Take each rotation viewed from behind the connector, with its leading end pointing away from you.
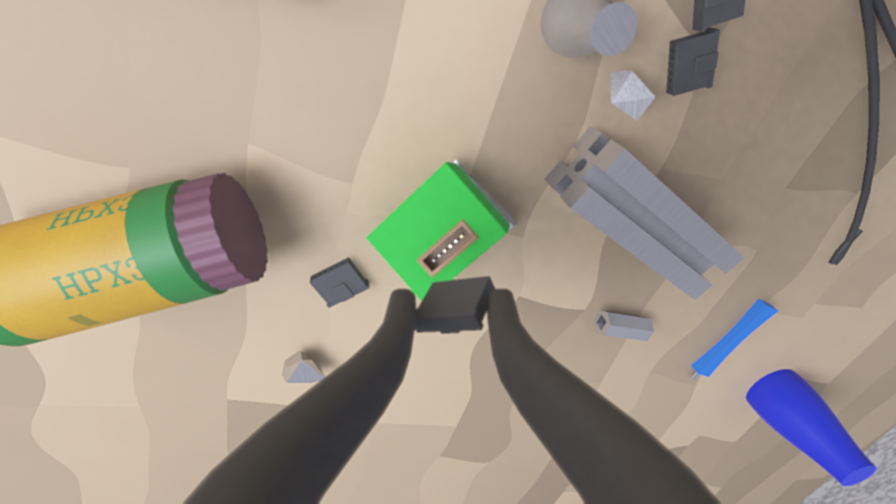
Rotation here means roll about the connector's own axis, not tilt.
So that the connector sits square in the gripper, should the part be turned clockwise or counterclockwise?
Clockwise
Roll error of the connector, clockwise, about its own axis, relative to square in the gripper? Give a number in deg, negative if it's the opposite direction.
-25.2
